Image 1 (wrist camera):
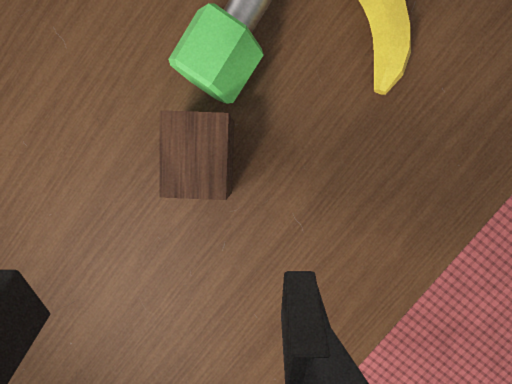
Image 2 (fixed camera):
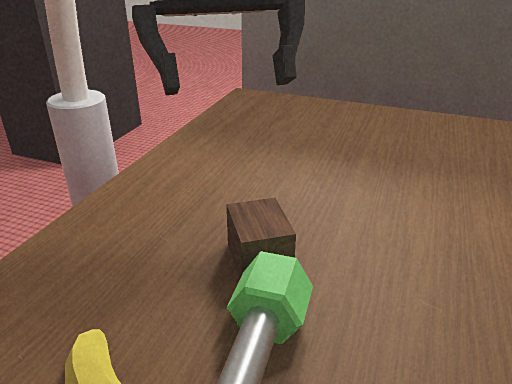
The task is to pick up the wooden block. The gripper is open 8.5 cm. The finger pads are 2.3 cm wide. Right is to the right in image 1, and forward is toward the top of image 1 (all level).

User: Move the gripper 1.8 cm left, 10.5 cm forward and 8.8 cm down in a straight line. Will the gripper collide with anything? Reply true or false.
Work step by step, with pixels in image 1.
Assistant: Path of the gripper's tip: (158, 294) to (171, 61)
Height above the table: 14.4 cm to 5.6 cm
Nothing is in the way.
Answer: false
